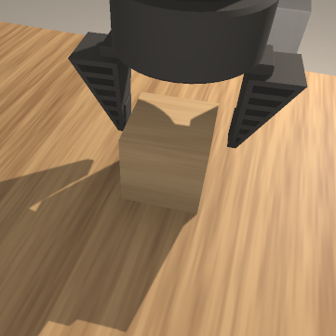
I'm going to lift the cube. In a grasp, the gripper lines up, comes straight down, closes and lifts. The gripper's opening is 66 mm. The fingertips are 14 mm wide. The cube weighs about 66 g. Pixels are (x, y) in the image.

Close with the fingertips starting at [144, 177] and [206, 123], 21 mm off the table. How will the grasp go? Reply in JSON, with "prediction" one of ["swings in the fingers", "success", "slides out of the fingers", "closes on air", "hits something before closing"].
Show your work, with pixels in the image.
Way in: a finger hits the cube at [147, 146].
Answer: {"prediction": "hits something before closing"}
